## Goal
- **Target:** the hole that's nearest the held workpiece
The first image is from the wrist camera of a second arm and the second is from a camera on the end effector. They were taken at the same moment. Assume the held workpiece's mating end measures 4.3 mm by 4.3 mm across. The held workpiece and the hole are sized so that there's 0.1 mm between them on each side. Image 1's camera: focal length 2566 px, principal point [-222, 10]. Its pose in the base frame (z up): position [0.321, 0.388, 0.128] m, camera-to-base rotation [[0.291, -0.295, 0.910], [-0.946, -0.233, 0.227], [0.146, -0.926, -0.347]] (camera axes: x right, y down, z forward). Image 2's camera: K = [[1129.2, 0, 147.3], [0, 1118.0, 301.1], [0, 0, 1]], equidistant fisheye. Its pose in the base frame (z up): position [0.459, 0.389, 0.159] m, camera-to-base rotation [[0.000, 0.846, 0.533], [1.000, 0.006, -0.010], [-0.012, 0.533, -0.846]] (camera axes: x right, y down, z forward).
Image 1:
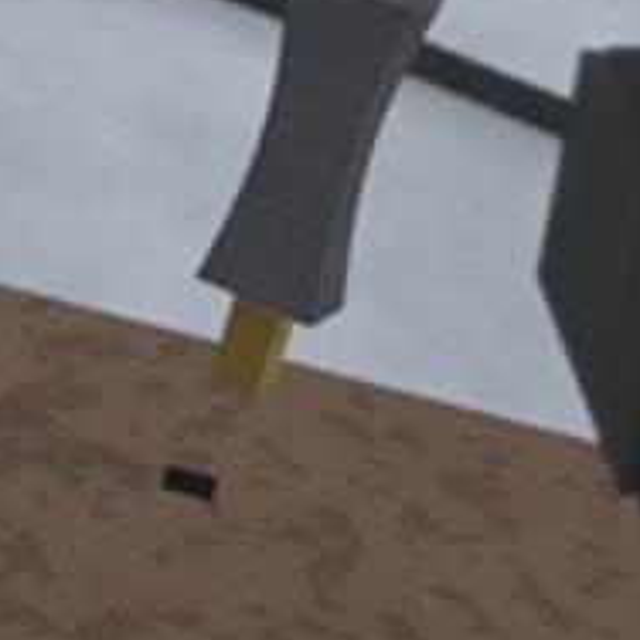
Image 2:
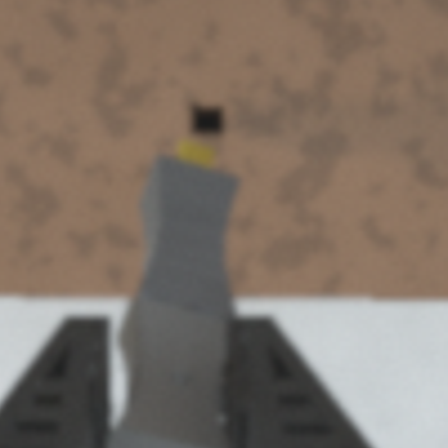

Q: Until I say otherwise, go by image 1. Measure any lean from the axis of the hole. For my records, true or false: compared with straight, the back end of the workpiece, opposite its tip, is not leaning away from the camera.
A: False
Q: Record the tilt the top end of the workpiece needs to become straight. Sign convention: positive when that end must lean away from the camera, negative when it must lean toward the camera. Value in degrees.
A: -5.2°
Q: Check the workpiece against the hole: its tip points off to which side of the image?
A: Left
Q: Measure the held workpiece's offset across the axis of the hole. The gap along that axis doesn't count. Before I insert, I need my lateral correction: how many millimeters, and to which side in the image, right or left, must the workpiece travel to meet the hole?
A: 2.2 mm, left
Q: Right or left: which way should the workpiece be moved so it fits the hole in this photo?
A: left
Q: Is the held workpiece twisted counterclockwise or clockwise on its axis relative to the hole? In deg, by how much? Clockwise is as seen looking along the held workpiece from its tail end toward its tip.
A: Can't tell exactly from this view: probably between 41.0 deg clockwise and 10.0 deg clockwise. A closer look or another angle would help.
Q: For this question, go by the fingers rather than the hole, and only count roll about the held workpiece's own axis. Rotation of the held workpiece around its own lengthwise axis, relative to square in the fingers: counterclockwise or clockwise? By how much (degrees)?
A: Unclear from this view: somewhere between 29.0 deg clockwise and 2.0 deg counterclockwise. I'd look again from closer, or from another side.
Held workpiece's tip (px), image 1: [241, 380]
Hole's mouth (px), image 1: [189, 483]
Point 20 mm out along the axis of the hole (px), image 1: [238, 274]
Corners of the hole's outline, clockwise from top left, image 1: [167, 464], [219, 478], [212, 502], [159, 488]
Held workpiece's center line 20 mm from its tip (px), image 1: [310, 161]
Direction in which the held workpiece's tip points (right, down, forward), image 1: [-0.23, 0.93, 0.27]
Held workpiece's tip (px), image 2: [192, 156]
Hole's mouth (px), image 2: [207, 120]
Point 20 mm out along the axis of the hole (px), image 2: [213, 186]
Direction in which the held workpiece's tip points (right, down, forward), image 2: [0.07, -0.61, 0.79]
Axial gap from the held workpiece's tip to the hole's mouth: 10.4 mm
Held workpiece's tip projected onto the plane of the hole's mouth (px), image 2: [190, 124]
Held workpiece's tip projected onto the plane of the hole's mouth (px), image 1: [216, 487]
